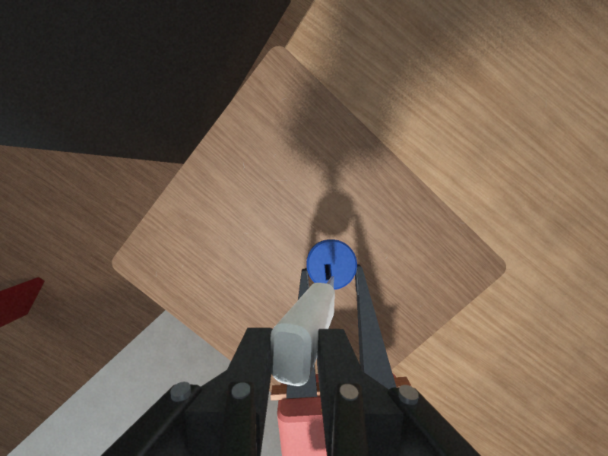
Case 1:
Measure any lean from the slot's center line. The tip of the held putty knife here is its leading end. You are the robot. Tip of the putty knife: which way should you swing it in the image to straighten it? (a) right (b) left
b
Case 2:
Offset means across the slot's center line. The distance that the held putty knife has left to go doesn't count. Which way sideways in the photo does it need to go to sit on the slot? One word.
left
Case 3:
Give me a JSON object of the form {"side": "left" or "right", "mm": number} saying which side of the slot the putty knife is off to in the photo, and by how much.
{"side": "right", "mm": 1.5}
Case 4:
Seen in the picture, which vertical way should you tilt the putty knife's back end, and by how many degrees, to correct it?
Up, 5°
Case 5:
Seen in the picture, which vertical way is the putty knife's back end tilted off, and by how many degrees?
Down, 5°
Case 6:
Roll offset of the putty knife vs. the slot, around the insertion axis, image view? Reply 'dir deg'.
cw 8
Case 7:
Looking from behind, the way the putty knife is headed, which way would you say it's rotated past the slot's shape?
Clockwise.
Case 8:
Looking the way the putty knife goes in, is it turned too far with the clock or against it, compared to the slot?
With it
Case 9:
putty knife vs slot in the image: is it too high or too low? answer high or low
low
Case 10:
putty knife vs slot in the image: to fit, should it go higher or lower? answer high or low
high
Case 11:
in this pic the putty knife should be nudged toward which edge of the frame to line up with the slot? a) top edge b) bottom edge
a
